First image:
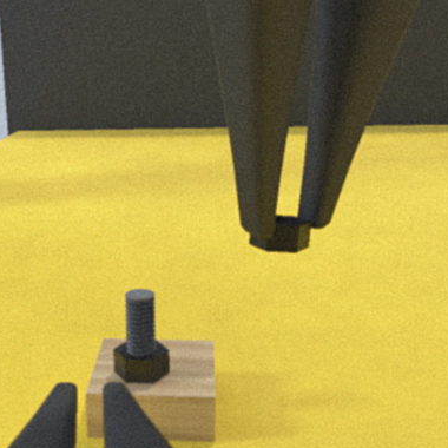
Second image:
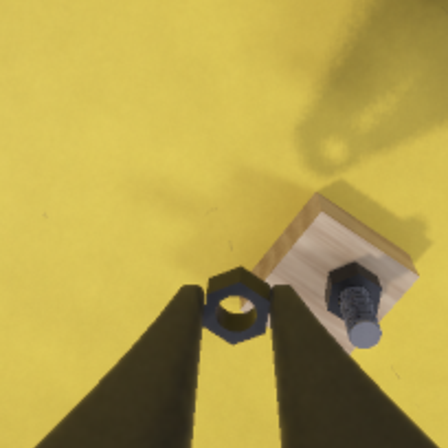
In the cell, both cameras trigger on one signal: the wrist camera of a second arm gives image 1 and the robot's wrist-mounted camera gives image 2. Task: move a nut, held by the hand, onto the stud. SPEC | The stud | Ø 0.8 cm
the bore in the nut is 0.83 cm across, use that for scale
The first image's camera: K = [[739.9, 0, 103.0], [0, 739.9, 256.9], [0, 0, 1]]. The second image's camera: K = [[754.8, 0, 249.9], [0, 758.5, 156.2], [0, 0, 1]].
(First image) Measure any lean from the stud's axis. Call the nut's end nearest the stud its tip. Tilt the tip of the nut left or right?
Right
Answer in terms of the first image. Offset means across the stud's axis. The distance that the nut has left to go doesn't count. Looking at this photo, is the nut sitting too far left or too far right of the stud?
It's sitting too far right.
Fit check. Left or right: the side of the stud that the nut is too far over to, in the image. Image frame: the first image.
Right
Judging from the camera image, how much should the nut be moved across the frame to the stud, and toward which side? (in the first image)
34.7 mm toward the left
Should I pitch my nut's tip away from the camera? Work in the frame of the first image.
Yes.
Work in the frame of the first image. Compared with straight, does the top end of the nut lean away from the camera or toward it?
away
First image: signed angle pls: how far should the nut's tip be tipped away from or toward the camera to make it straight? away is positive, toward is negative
+2°
